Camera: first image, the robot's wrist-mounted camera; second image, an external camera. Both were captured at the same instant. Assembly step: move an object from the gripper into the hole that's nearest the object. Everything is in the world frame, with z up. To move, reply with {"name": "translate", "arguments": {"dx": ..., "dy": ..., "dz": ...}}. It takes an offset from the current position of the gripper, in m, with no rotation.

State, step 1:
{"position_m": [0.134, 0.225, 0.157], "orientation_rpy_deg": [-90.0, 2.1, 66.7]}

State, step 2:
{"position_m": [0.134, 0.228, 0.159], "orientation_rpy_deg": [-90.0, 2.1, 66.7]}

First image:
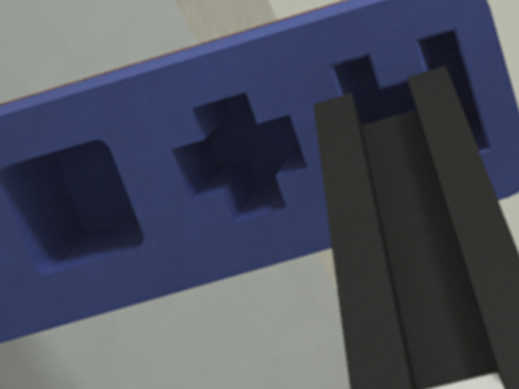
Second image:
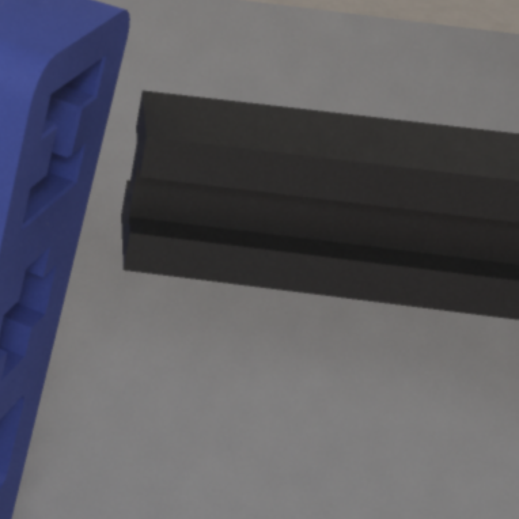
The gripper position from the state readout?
[0.134, 0.228, 0.159]

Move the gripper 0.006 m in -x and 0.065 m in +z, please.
{"name": "translate", "arguments": {"dx": -0.006, "dy": 0.000, "dz": 0.065}}

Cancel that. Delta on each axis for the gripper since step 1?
[0.000, 0.003, 0.002]
